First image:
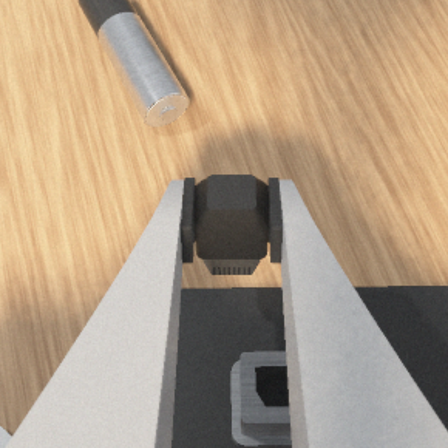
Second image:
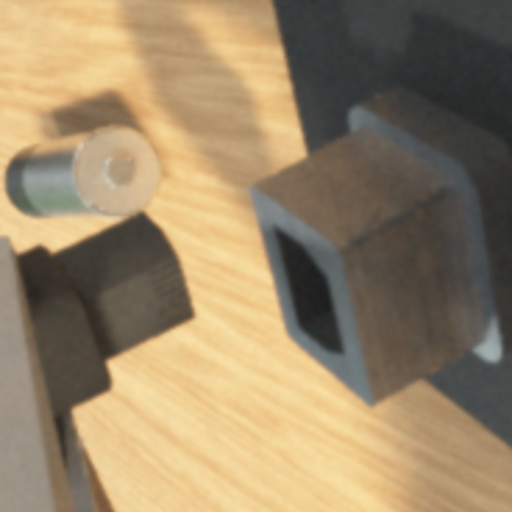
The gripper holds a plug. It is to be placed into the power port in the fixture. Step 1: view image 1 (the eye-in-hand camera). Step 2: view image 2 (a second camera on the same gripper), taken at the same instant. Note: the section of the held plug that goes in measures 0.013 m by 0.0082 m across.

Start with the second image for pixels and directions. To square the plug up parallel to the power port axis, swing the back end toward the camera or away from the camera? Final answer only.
toward
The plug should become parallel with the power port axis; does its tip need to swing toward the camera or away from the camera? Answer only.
away
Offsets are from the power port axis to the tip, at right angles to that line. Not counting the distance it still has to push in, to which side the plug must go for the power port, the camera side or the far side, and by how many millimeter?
To the camera side, 29 mm.
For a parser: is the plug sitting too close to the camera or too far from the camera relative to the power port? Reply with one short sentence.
It is too far from the camera.
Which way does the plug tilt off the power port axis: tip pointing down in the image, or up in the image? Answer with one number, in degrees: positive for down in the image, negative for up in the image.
3
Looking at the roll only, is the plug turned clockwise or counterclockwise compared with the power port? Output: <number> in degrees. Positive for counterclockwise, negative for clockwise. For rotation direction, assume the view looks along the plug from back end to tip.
-1
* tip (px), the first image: (231, 259)
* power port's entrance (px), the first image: (286, 386)
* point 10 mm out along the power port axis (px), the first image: (289, 373)
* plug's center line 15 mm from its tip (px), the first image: (231, 226)
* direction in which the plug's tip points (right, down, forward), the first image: [0.00, 0.60, 0.80]
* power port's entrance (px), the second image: (310, 296)
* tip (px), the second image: (173, 269)
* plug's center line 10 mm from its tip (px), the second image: (95, 307)
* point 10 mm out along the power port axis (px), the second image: (220, 345)
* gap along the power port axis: 2 mm
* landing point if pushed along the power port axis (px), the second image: (188, 261)
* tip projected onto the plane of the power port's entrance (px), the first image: (231, 262)
